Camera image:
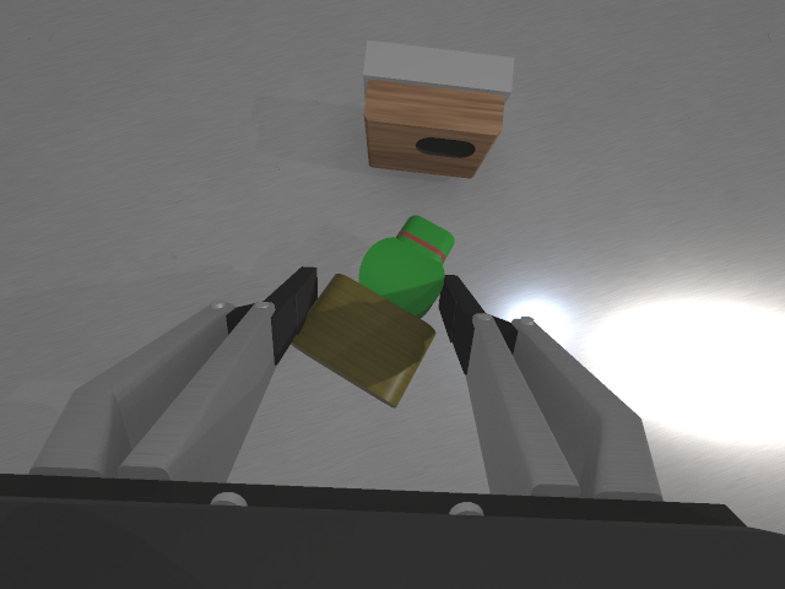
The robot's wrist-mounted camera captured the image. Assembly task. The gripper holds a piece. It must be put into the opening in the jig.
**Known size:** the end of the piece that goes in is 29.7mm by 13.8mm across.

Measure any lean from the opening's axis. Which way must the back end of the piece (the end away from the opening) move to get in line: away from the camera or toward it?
Away from the camera
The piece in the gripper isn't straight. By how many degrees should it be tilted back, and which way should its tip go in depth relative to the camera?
20°, tip toward the camera
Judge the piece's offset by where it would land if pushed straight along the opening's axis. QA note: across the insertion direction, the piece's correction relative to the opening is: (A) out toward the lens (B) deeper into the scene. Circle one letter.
A
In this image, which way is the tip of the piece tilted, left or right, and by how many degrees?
Right, 22 degrees
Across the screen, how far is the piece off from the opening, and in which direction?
3 mm to the left
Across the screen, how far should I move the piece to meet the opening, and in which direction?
3 mm to the right
